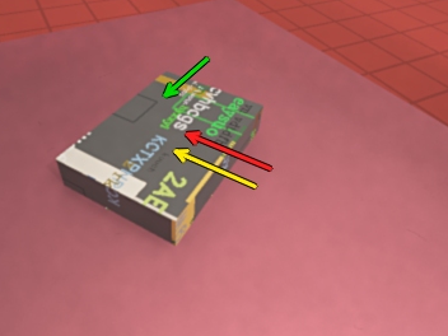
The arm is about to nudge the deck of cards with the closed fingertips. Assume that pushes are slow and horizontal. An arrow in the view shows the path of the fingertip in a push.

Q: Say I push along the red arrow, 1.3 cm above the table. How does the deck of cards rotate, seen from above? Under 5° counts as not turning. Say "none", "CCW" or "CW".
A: CCW
